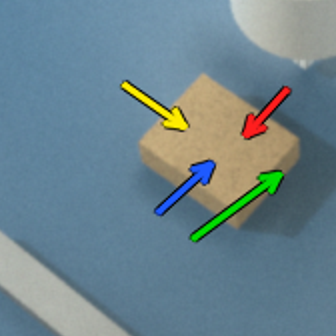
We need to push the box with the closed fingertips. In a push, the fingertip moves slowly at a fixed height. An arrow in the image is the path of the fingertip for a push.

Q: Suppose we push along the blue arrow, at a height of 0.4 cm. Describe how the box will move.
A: It slides along with almost no turn.
